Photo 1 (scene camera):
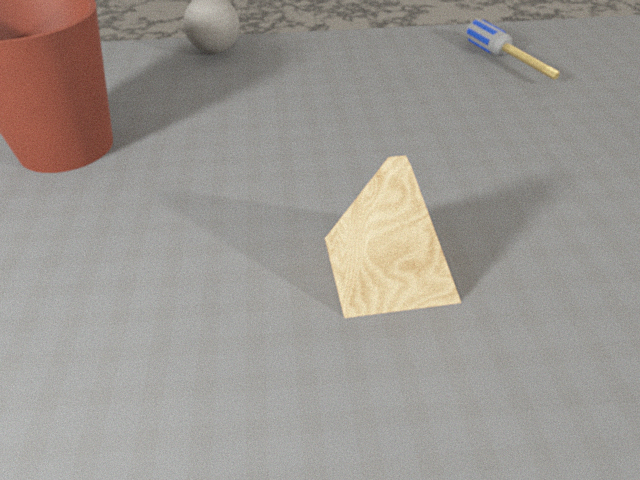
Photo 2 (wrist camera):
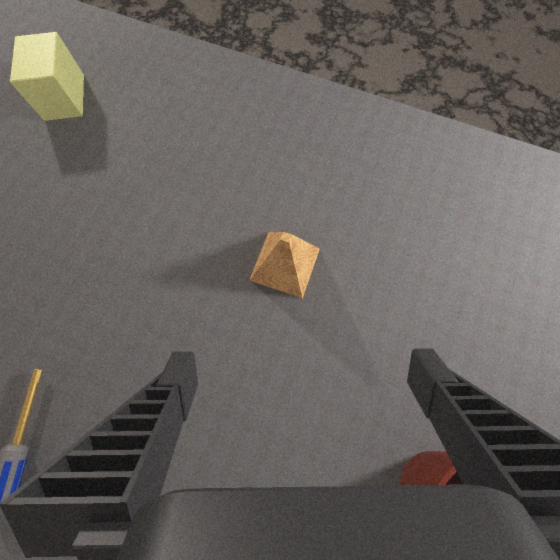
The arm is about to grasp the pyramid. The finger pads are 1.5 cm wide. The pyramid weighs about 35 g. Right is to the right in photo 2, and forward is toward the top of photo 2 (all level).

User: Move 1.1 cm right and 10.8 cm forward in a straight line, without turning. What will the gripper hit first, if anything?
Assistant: Nothing
